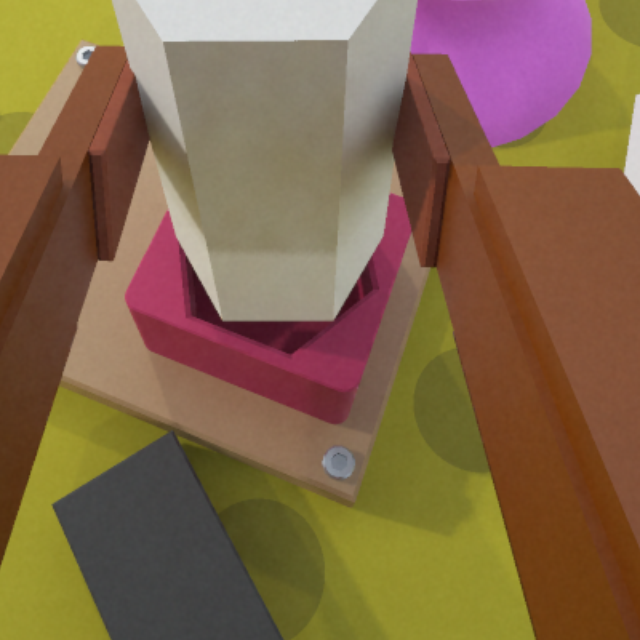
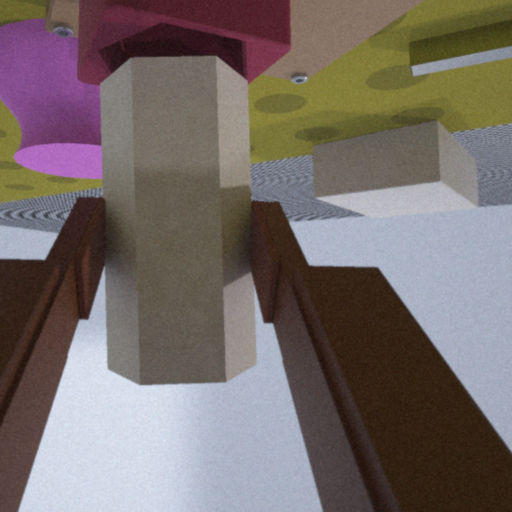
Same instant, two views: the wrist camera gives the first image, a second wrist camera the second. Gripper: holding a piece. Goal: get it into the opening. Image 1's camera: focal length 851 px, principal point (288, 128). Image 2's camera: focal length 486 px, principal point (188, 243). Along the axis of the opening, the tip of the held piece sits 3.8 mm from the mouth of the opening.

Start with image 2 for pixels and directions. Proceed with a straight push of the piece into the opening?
Not yet. Tilt the piece's tail end 2° to the left and 5° toward the viewer, pivoting on its tip. Roll it 21° clockwise, as seen from its tail end. Move the piece 0.7 mm to the right and 1.6 mm toward the viewer. Then push it straight in.
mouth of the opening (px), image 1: (275, 251)
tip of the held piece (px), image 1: (279, 235)
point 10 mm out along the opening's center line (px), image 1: (275, 230)
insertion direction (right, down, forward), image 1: [-0.01, 0.51, 0.86]
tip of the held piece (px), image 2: (174, 82)
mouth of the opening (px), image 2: (176, 66)
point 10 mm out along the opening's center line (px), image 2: (176, 102)
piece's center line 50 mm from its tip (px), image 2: (179, 270)
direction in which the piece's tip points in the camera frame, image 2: [-0.03, -1.00, 0.02]
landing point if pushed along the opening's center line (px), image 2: (174, 68)
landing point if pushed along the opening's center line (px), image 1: (279, 243)
